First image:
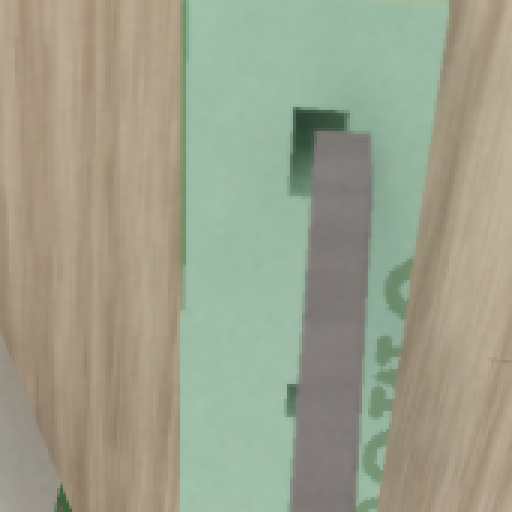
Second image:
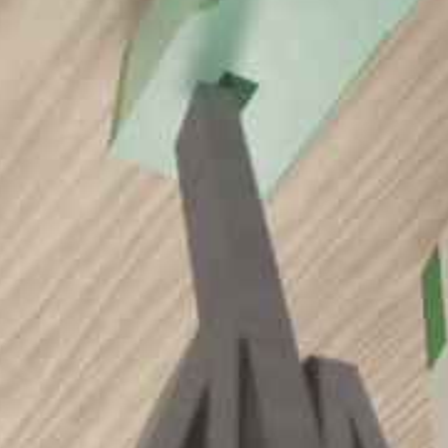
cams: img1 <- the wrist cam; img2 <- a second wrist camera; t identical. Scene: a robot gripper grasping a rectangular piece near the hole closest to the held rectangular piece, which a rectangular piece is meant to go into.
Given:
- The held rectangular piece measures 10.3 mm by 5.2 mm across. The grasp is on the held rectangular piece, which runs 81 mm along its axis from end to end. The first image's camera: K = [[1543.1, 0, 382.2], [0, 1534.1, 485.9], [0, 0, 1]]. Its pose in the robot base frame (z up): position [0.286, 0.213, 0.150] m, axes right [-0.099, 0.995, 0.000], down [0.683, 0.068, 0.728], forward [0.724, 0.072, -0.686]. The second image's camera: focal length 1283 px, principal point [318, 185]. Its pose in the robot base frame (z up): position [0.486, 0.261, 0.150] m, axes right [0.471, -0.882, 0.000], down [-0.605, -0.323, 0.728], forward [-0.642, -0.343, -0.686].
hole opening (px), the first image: [318, 155]
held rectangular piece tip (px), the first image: [345, 161]
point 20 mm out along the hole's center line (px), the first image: [312, 283]
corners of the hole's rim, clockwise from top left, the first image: [294, 107], [350, 112], [341, 200], [288, 196]
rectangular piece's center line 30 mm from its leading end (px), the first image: [328, 437]
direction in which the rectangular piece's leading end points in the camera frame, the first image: [0.04, -0.91, 0.41]
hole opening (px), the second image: [226, 102]
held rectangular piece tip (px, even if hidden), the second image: [203, 116]
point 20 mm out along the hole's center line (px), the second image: [218, 211]
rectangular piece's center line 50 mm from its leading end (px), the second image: [245, 335]
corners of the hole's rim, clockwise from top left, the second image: [224, 70], [261, 84], [228, 133], [192, 120]
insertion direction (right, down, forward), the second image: [0.00, -0.73, 0.69]
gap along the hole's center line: 0.0028 m
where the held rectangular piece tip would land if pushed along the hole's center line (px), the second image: [204, 102]
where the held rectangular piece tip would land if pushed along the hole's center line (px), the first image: [345, 145]
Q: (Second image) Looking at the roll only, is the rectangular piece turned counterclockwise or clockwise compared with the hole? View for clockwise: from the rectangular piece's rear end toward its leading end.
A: counterclockwise
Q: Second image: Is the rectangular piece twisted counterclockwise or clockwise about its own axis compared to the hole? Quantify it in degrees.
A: counterclockwise, 5.7 degrees
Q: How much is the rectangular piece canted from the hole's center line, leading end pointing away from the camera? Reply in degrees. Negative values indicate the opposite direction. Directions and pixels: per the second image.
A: 17.7
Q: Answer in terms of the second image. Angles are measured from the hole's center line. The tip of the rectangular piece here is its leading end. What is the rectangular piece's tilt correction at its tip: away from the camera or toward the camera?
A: The tip needs 17.7° toward the camera.
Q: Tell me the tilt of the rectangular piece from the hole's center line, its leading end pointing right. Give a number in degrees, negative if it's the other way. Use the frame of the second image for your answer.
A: -7.3
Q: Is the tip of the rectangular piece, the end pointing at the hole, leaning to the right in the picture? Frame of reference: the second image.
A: No
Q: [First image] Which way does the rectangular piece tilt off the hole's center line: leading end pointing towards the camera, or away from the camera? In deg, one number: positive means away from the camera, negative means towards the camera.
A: -19.1
